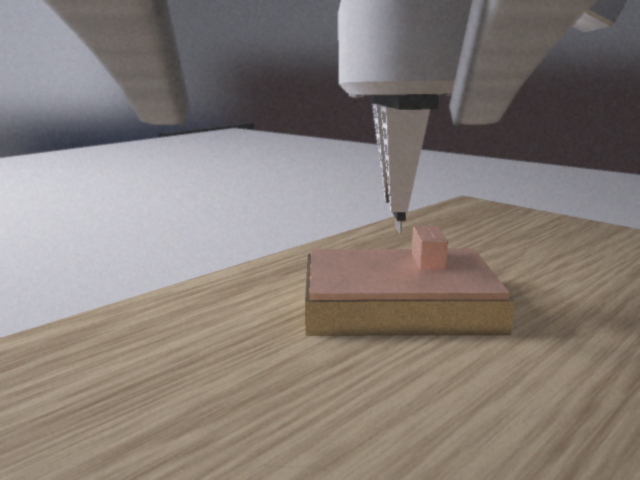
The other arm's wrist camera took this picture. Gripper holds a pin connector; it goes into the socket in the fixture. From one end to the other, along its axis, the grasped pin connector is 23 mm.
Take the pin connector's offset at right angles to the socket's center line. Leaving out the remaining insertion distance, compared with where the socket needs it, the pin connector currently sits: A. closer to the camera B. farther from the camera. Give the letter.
A
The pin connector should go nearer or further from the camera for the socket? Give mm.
Further, 22.3 mm.
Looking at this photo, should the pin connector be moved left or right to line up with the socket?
It should be moved right.
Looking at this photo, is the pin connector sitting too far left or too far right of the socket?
It's sitting too far left.
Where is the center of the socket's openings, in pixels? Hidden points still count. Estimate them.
(429, 233)
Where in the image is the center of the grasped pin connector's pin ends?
(398, 230)
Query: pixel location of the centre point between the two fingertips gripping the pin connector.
(395, 206)
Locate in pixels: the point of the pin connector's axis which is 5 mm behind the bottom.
(398, 220)
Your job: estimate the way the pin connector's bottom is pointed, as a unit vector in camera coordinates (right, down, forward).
[0.01, 0.97, 0.26]
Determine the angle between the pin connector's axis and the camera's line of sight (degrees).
76 degrees
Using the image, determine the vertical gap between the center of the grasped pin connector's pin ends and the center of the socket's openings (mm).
7.7 mm
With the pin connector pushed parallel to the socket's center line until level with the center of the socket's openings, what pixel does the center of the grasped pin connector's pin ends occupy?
(397, 244)
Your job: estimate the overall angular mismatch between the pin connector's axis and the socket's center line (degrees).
3 degrees
